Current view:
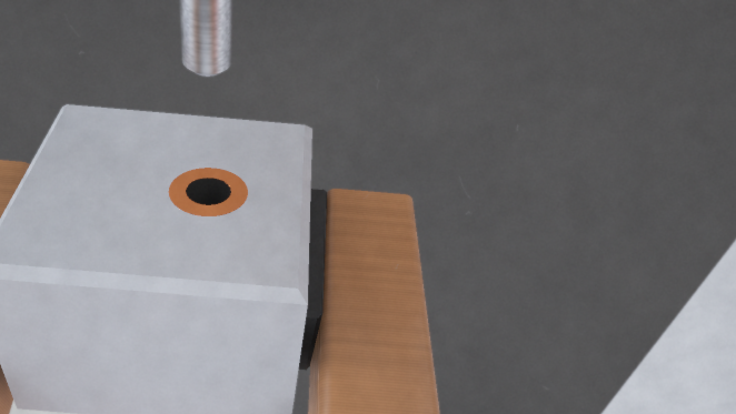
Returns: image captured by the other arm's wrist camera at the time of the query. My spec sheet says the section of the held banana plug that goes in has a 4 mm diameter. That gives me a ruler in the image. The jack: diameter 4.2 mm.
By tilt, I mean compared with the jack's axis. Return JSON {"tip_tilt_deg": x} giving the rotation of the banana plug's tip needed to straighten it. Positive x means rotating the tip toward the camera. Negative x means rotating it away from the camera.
{"tip_tilt_deg": 7}
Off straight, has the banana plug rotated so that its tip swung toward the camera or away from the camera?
Away from the camera
